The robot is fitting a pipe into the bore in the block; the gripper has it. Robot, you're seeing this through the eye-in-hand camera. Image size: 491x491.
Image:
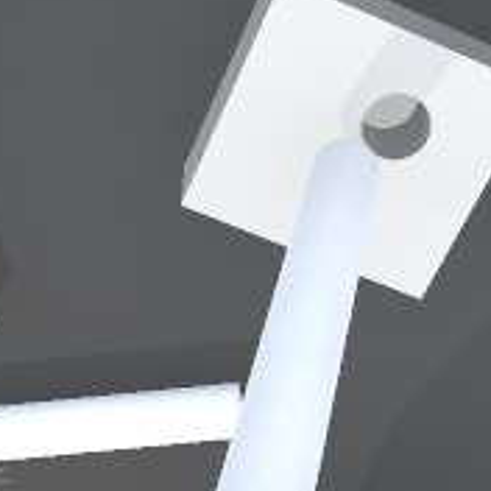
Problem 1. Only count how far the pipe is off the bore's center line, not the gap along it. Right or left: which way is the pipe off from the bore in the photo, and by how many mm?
Left, 7.9 mm
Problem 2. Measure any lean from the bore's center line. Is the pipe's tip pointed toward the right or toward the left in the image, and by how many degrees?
Toward the right, 14°
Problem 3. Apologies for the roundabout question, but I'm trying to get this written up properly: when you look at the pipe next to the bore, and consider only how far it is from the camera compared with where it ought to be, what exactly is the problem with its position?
It's too far from the camera
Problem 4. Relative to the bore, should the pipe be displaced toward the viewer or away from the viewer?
Toward the viewer
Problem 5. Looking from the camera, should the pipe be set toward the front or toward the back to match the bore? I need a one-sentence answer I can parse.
It should be set toward the front.
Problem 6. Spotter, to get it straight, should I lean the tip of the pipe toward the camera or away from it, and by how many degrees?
Away from the camera, 5°
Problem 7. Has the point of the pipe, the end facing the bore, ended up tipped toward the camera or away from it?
Toward the camera
